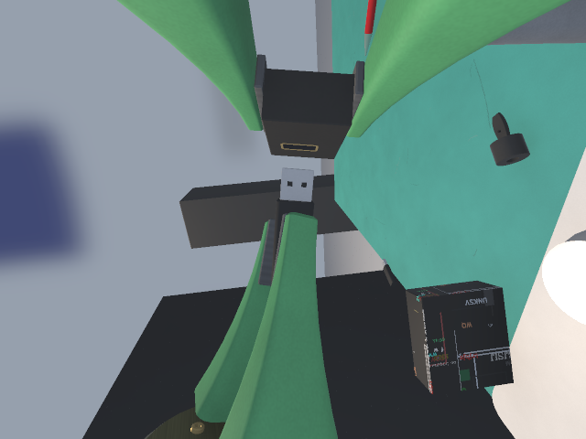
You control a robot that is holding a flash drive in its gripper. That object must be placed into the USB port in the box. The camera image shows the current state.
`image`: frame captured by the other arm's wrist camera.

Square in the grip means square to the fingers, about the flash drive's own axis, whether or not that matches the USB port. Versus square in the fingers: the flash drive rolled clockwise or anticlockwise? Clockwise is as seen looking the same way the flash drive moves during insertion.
anticlockwise
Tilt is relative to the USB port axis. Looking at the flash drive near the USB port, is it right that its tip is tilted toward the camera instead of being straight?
Yes
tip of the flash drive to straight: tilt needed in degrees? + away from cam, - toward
+15°
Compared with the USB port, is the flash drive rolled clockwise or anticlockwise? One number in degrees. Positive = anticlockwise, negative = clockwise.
-3
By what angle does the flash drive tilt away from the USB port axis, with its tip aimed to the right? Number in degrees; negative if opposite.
+1
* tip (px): (297, 168)
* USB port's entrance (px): (299, 147)
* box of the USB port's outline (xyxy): [282, 143, 316, 150]
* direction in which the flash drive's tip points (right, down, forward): [0.08, -0.98, -0.19]
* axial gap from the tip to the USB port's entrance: 8 mm
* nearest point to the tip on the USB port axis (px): (297, 168)
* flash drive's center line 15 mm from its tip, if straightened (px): (295, 208)
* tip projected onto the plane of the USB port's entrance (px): (299, 147)
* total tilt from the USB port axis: 15°
